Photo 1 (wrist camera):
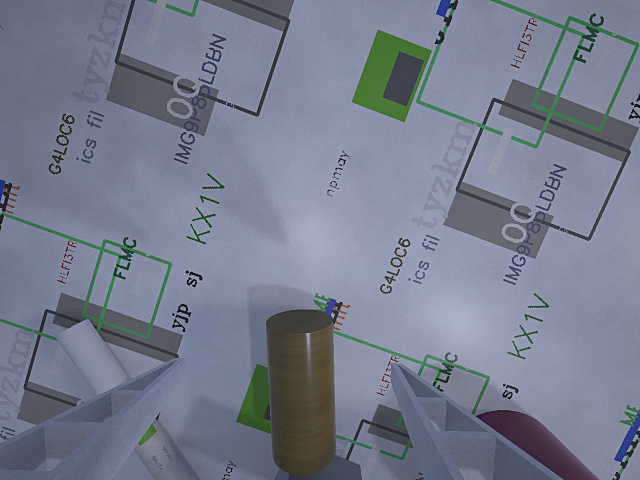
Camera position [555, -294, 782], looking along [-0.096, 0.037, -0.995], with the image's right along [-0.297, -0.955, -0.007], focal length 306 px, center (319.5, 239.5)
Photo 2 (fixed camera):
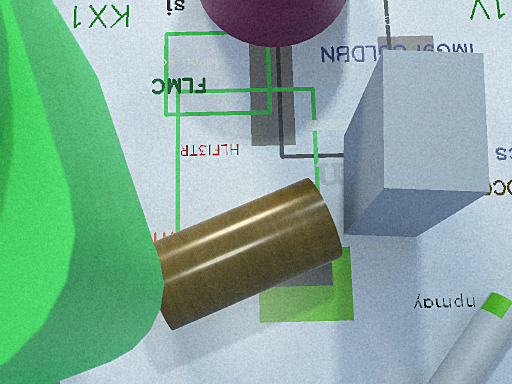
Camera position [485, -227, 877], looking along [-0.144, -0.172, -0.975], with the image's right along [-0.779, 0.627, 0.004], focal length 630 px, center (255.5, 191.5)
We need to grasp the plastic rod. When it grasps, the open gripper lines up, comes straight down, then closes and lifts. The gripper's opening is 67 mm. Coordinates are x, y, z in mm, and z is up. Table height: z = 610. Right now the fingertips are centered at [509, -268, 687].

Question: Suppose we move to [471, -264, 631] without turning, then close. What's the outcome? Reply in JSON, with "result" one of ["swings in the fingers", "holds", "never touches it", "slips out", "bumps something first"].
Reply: {"result": "holds"}

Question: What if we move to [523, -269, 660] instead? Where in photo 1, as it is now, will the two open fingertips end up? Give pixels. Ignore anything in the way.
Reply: [204, 299] and [368, 303]

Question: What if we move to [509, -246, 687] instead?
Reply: [123, 385] and [326, 390]

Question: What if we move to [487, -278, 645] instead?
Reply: [261, 356] and [404, 359]
